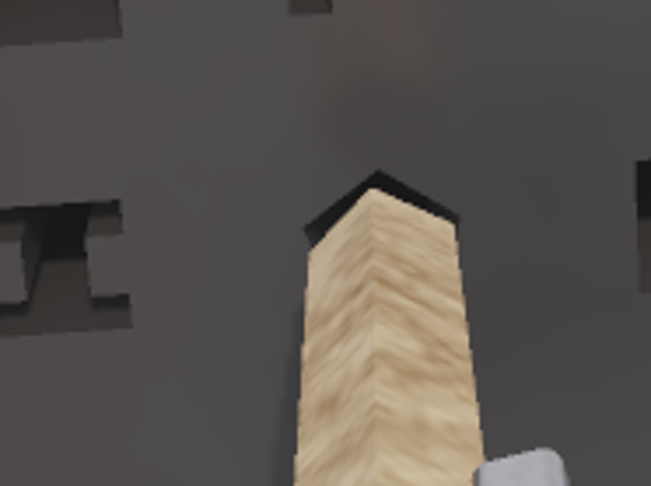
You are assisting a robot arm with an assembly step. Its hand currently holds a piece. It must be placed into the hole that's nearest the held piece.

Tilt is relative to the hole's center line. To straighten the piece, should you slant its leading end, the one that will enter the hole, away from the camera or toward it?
toward
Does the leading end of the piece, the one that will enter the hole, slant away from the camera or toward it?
away
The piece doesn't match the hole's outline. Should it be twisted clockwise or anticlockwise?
clockwise
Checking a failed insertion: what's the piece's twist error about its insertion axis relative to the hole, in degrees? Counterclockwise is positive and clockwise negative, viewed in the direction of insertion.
7°
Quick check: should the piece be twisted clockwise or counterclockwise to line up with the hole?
clockwise
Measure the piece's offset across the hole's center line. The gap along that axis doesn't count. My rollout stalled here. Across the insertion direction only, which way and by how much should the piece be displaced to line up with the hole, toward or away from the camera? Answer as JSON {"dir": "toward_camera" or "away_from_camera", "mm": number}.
{"dir": "away_from_camera", "mm": 5}
